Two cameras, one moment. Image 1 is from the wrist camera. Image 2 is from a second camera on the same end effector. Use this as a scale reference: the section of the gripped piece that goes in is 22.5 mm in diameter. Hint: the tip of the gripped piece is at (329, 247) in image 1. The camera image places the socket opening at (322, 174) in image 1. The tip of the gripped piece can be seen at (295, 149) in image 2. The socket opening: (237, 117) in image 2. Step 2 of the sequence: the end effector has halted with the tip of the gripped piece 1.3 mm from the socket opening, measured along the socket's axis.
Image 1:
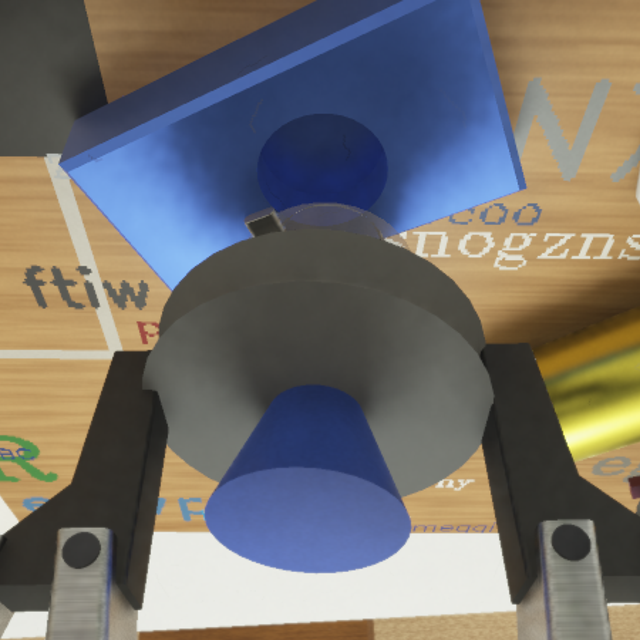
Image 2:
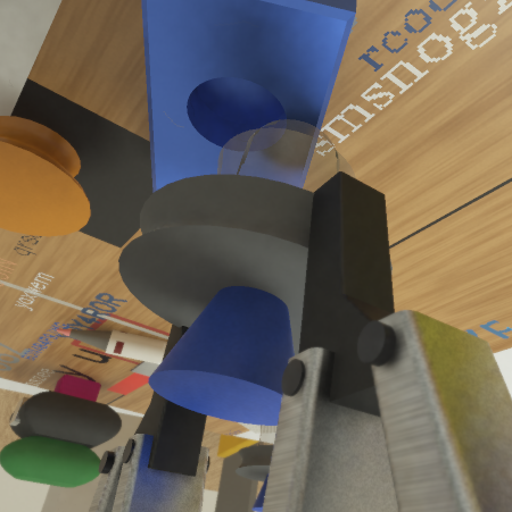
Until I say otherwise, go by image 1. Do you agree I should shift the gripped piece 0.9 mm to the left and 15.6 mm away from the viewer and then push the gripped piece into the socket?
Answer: Not yet. That move goes the wrong way. Tilt the gripped piece's tail end 3.9° to the right and 4.5° away from the viewer, pivoting on its tip. Move the gripped piece 0.9 mm to the left and 15.6 mm toward the viewer. Then guide it straight in.
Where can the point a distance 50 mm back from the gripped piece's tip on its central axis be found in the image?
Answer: (312, 461)
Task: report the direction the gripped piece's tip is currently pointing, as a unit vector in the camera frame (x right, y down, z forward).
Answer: [0.06, -0.75, 0.66]
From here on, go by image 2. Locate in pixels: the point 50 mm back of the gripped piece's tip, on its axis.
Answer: (241, 344)
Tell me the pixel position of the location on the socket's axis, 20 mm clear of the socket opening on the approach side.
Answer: (221, 183)
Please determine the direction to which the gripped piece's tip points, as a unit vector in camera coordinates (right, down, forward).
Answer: [0.17, -0.80, 0.58]
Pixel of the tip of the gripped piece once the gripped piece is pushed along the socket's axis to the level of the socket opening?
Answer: (296, 145)
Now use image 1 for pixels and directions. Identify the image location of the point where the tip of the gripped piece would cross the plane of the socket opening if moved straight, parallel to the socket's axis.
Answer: (329, 243)
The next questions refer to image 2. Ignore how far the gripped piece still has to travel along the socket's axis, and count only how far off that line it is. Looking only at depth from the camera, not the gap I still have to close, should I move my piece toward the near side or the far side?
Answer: Toward the near side.
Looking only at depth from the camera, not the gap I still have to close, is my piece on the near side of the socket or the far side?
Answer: It's on the far side.
